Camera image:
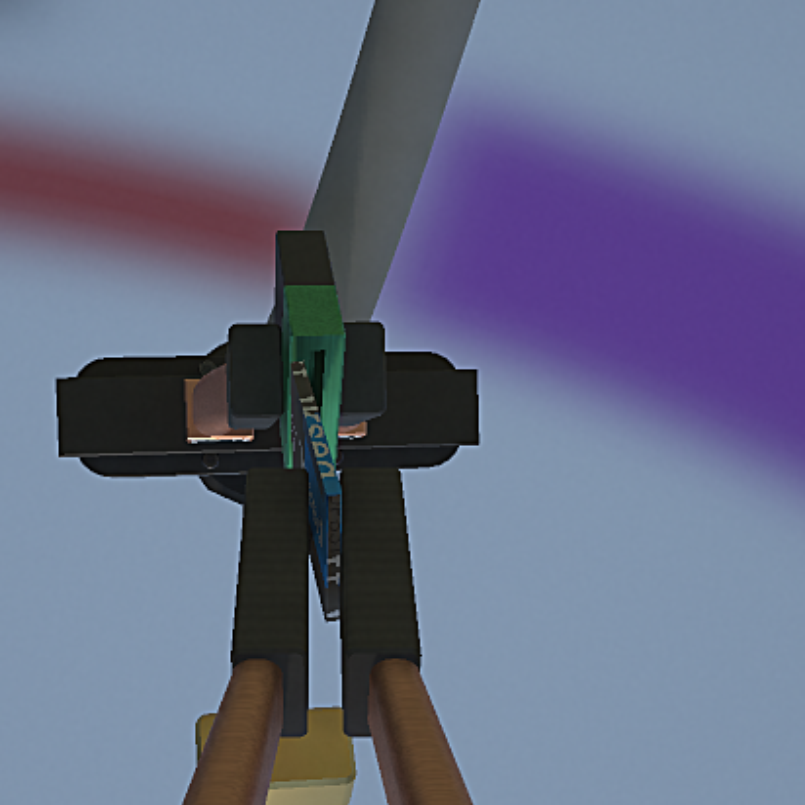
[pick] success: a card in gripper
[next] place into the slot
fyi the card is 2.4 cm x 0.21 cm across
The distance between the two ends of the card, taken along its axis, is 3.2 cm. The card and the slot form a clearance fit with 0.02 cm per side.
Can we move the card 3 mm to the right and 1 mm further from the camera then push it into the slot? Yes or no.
No. Tilt the card's back end 4° to the left and 2° further from the camera, pivoting on its leading end. Twist it 2° clockwise, as seen from its back end. Then make that move, and push it straight in.
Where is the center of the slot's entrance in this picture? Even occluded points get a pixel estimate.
x=314, y=412
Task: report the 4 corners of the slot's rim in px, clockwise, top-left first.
x=309, y=350, x=325, y=350, x=318, y=469, x=304, y=469
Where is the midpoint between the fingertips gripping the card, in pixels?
x=323, y=509
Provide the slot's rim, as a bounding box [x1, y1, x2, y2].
[304, 350, 325, 469]
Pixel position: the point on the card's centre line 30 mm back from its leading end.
x=331, y=551
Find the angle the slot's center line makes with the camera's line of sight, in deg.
38°
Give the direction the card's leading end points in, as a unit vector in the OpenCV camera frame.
[-0.17, -0.65, 0.74]
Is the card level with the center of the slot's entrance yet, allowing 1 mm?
No
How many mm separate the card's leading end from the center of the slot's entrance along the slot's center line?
4 mm
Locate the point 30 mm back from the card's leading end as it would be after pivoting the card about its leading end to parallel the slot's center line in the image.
x=315, y=561
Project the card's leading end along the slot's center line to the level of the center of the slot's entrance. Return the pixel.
x=295, y=411
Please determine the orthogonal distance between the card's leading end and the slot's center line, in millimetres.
3 mm
